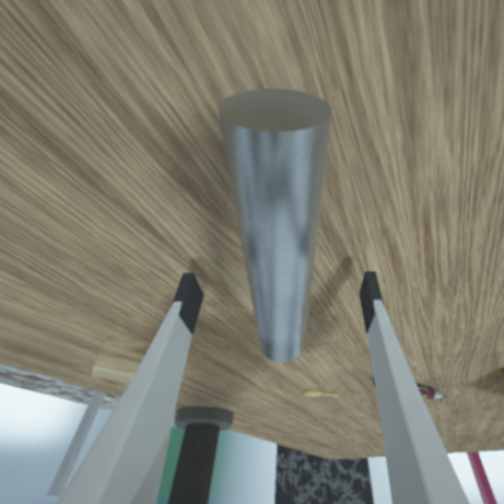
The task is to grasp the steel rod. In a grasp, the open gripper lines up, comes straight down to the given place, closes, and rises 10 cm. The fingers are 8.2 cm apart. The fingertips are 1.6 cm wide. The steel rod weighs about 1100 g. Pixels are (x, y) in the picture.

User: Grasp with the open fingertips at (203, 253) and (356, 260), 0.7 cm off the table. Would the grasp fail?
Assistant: No
